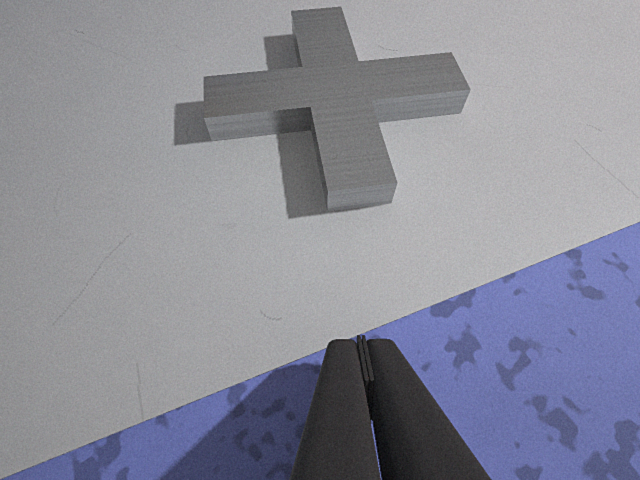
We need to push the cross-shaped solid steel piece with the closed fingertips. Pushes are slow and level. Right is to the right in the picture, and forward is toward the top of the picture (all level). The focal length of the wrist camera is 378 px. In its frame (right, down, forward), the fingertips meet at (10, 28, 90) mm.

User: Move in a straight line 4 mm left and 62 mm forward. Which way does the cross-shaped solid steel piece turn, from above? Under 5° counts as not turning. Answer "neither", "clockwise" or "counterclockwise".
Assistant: neither
